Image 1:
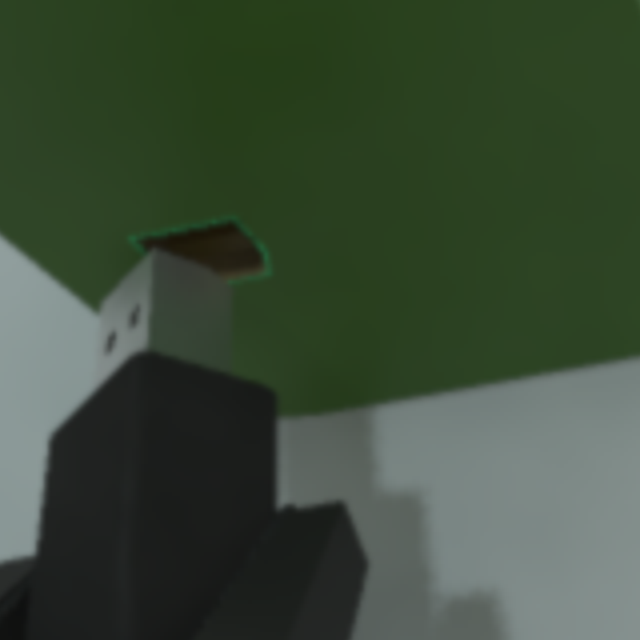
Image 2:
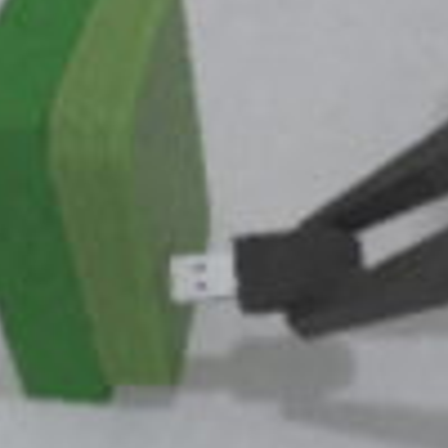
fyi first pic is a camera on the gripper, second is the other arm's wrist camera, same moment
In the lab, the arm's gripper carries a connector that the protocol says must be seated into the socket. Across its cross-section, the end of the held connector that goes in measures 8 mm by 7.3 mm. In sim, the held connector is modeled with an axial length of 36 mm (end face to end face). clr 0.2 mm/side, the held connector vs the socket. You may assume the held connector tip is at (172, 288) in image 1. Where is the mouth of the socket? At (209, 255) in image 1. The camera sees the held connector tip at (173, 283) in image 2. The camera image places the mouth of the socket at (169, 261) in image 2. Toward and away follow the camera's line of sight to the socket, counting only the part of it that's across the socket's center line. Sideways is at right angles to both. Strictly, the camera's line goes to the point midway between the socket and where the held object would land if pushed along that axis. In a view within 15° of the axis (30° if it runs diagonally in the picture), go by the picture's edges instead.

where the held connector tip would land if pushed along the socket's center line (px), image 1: (174, 276)
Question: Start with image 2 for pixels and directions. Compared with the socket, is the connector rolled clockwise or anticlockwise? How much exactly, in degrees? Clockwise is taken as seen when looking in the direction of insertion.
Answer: anticlockwise, 31°
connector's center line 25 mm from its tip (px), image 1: (156, 564)
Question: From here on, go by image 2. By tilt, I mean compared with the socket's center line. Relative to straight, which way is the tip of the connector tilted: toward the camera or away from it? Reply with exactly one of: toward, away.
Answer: toward
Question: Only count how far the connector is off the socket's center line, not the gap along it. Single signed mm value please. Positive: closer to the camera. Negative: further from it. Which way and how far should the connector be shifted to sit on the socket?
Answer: -1.5
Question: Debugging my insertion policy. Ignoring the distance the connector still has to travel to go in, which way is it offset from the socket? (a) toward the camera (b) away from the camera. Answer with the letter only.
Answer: a
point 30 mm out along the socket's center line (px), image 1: (153, 618)
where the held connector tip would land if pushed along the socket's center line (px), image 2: (167, 283)
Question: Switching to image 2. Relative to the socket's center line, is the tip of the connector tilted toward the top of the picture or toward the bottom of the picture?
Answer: down
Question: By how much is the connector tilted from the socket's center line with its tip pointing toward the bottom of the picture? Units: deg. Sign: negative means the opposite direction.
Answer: 8
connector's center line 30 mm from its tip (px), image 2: (333, 267)
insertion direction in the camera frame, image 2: [-0.97, -0.05, 0.23]
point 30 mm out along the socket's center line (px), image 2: (328, 267)
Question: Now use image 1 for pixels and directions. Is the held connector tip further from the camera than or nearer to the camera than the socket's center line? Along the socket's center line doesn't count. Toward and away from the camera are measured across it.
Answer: further
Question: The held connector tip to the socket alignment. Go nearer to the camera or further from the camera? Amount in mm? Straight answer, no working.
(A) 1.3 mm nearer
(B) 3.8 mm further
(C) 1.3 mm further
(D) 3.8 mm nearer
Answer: D
